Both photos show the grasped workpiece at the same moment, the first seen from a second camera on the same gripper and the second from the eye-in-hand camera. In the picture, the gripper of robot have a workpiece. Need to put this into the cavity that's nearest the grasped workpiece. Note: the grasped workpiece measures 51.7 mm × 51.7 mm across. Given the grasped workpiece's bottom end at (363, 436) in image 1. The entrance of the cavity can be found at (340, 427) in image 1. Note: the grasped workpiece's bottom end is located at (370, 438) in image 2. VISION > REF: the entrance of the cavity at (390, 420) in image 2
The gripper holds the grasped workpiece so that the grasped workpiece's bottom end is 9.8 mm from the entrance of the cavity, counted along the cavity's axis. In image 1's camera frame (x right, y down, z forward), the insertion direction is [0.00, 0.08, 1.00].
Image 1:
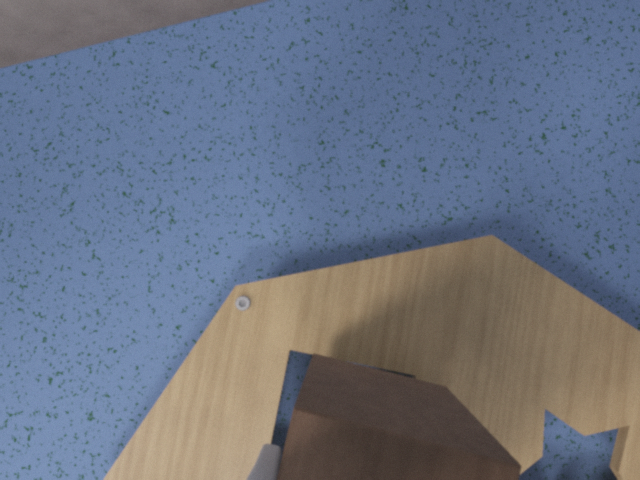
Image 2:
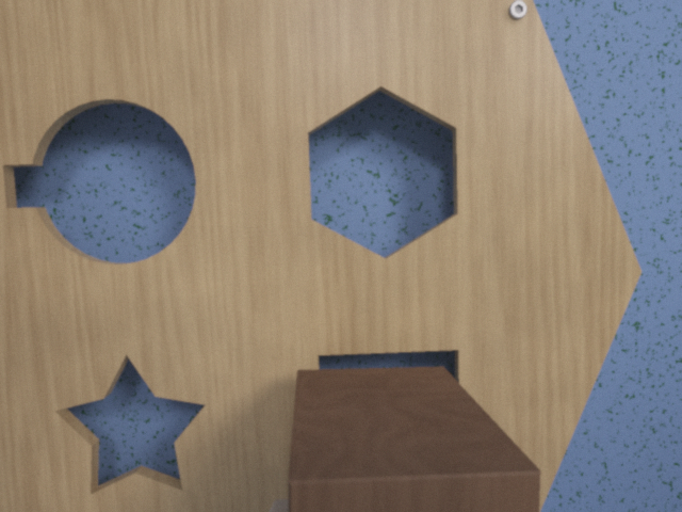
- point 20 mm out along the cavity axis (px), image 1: (343, 448)
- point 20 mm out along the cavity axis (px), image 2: (397, 447)
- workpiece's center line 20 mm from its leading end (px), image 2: (379, 469)
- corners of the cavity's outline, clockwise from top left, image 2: (317, 355), (458, 349), (460, 484), (323, 490)
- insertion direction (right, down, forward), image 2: [-0.02, -0.08, 1.00]
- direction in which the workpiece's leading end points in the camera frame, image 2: [-0.07, -0.07, 0.99]
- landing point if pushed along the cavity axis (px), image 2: (368, 426)
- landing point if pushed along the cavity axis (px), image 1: (361, 427)

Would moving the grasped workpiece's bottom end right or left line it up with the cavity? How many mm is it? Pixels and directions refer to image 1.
8.3 mm left

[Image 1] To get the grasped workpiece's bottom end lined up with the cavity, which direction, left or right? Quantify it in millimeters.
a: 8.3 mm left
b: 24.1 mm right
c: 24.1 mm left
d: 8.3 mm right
a

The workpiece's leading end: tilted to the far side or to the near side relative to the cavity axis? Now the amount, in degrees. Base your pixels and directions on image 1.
1° to the far side

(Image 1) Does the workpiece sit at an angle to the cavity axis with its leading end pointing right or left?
right

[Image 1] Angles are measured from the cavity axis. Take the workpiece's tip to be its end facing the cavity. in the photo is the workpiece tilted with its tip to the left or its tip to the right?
right

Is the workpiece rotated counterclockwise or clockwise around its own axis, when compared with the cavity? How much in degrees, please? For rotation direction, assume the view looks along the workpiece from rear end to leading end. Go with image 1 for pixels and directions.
2° clockwise
